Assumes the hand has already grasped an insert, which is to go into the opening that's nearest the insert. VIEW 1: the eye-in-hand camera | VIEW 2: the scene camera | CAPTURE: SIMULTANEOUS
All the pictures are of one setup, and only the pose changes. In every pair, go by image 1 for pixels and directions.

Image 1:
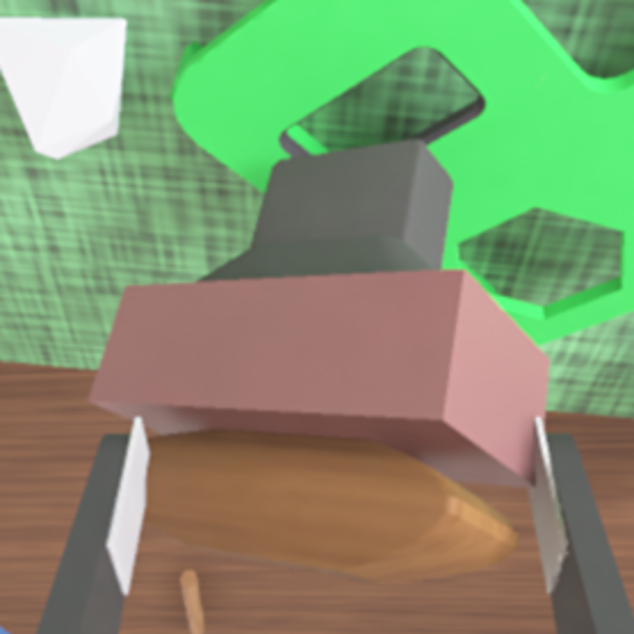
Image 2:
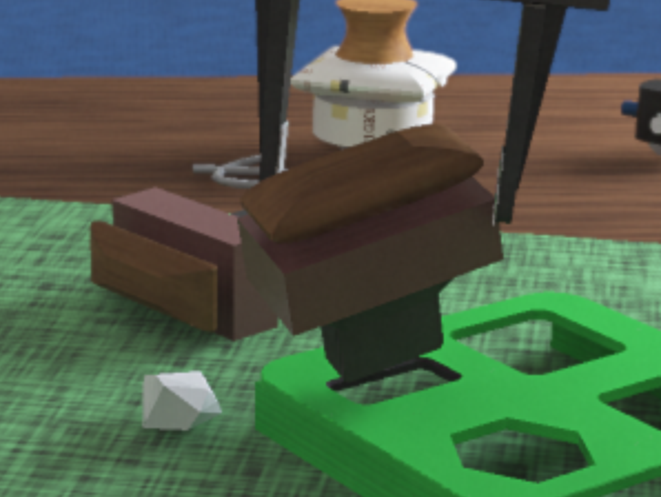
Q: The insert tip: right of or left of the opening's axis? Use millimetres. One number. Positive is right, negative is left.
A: -2.5

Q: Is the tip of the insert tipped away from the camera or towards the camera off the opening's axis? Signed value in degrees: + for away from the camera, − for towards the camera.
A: -14

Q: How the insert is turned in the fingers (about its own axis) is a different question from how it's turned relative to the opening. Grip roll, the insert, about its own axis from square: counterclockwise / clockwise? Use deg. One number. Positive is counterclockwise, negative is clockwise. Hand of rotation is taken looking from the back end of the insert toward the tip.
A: 31

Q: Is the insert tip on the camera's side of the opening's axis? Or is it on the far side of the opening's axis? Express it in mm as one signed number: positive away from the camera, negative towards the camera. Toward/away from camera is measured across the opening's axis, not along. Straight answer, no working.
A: 2.6

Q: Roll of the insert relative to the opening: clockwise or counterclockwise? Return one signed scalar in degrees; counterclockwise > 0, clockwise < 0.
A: -13

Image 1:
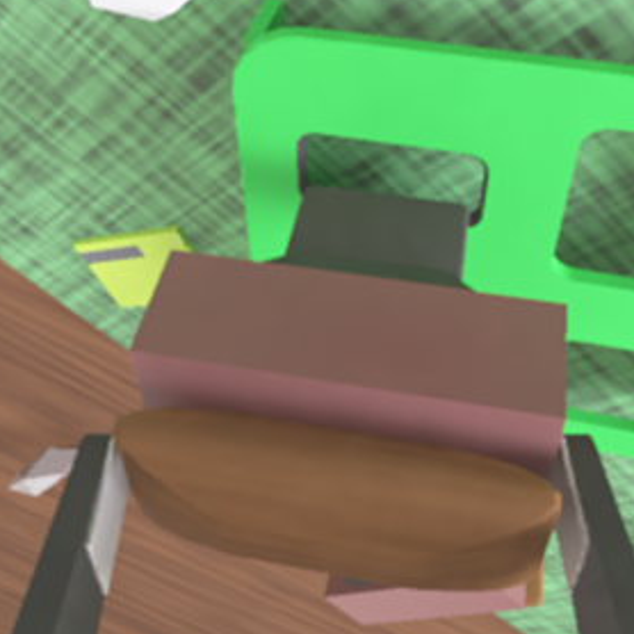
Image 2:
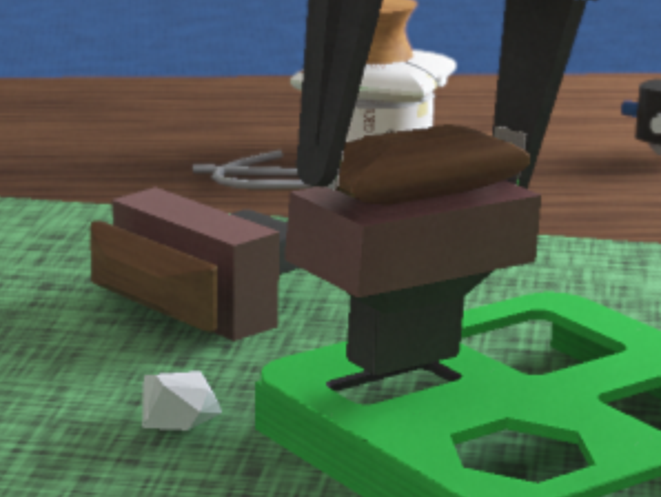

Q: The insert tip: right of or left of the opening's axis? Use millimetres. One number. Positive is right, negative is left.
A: 0.9

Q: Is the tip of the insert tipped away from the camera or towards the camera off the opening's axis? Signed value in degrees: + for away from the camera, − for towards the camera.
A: 0

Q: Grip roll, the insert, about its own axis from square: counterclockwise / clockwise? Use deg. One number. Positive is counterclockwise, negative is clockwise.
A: 0

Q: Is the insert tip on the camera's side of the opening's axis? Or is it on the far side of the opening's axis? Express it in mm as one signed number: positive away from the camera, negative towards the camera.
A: 2.3

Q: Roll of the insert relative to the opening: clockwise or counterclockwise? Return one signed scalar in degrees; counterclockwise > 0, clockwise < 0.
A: 0

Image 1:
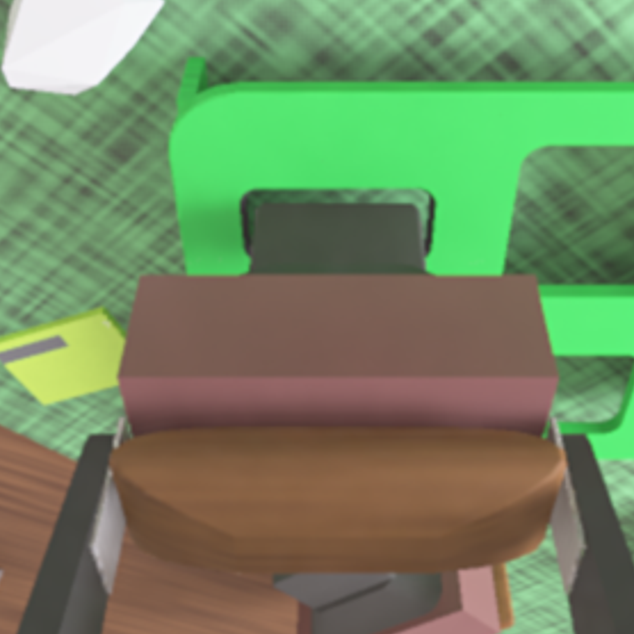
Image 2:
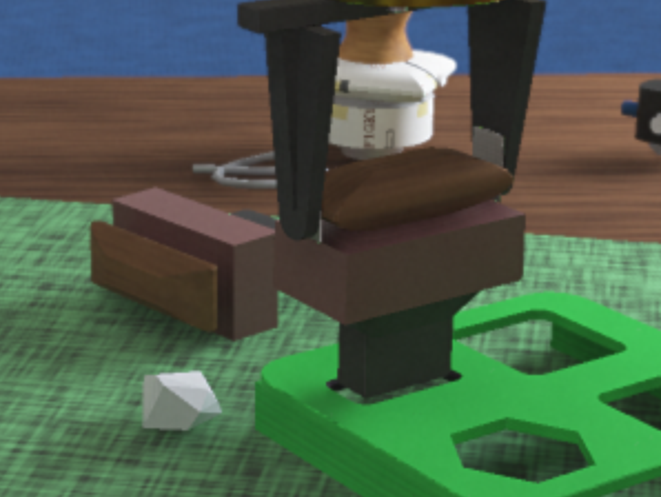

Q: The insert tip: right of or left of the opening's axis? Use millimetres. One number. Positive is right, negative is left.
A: 0.0

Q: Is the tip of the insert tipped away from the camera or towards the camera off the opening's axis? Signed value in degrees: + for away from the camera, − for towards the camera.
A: 0

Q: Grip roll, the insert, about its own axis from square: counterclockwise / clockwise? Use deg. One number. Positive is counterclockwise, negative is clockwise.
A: 0

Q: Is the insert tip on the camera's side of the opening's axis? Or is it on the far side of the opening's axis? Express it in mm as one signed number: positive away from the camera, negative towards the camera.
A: 0.0

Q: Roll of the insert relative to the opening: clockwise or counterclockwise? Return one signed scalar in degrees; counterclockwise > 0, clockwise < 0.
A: 0
